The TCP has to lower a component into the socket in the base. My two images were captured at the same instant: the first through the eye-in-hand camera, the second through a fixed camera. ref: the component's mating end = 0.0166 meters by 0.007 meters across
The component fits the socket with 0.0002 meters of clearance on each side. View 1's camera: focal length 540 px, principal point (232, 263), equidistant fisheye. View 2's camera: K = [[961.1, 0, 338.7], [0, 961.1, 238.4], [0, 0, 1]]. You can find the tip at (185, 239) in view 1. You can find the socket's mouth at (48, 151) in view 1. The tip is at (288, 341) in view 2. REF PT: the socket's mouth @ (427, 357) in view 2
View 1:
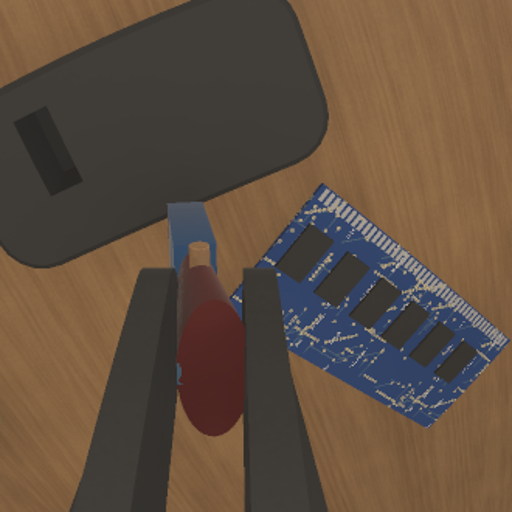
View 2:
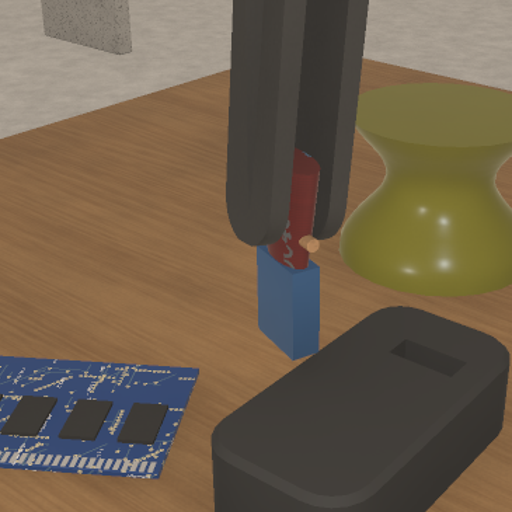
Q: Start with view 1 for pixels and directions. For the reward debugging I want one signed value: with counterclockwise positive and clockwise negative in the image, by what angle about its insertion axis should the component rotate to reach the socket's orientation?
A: 21°
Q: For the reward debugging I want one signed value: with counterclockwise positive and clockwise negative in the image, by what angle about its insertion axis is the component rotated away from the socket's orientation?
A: -21°
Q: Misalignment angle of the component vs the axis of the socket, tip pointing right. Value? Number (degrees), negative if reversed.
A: 0
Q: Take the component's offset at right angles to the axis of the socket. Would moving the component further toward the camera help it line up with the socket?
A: Yes
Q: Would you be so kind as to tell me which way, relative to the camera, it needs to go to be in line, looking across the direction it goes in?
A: Toward the camera
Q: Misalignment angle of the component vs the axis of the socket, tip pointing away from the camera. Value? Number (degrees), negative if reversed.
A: 0
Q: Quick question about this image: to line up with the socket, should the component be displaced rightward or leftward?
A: It should be displaced leftward.
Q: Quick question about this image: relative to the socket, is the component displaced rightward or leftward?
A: It's displaced rightward.
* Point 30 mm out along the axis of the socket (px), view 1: (15, 198)
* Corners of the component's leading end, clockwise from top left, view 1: (167, 203), (201, 202), (202, 272), (171, 275)
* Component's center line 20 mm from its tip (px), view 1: (194, 283)
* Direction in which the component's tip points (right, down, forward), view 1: [-0.16, -0.42, 0.90]
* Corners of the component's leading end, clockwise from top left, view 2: (259, 329), (284, 322), (317, 352), (292, 360)
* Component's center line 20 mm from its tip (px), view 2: (287, 266)
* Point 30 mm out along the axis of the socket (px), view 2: (435, 243)
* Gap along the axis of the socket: 2.7 mm
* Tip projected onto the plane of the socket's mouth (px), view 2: (288, 350)
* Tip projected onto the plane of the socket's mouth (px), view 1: (184, 234)
